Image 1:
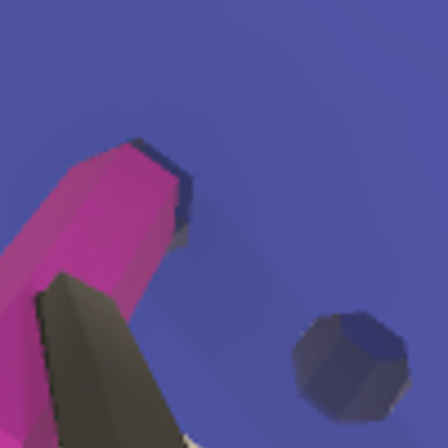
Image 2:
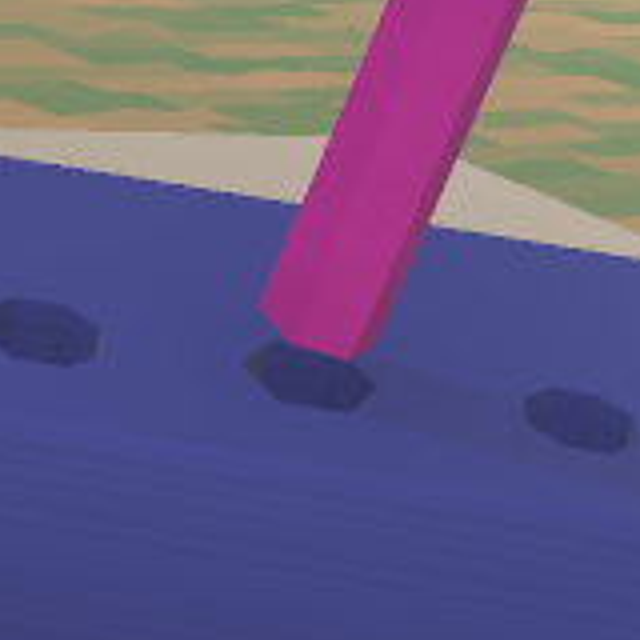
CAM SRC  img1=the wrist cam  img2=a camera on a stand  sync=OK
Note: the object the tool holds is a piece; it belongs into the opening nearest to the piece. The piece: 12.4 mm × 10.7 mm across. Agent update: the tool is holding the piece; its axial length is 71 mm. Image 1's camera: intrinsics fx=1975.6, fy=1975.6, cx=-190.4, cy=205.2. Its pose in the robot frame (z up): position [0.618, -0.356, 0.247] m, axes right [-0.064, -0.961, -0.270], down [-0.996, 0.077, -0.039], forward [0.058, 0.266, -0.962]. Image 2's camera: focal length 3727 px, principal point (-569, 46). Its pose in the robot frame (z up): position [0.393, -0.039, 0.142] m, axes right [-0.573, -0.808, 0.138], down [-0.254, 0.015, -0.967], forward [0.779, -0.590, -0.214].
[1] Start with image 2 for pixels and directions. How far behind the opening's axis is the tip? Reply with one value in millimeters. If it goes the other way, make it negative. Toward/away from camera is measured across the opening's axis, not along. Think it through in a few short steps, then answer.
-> Image 2: tip at (317, 324), opening at (309, 375)
Image 1: tip at (122, 202), opening at (132, 203)
Let g be the gap along the axis, d the offset away from image 2's camera, and s the offset to the right in image 2
s ≈ -0.5 mm
In image 2 it looks 5.2 mm out along the axis: 0.87 g + 0.5 d = 5.2
In image 1 it looks 0.8 mm out along the axis: 0.31 g - 0.93 d - 0.17 s = 0.8
Solving: g = 5.4 mm, d = 1.0 mm
So: 1.0
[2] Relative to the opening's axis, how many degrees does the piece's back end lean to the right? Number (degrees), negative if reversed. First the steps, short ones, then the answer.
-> Tip at (317, 324)
30 mm back along its center line: (425, 74)
If it were straight, that would be at (383, 63)
The difference has a component of 43.4 px to the right
At about 10.62 px/mm, that's 43.4 / 10.62 = 4.1 mm
Its back end leans asin(4.1 / 30) = 8° that way, so its tip points to the left
So: 8
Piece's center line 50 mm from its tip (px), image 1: (10, 371)
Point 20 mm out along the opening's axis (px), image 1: (75, 239)
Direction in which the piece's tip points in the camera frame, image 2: [-0.23, 0.84, 0.48]
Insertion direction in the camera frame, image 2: [-0.10, 0.88, 0.46]
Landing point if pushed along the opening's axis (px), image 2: (305, 369)
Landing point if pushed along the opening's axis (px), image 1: (136, 193)
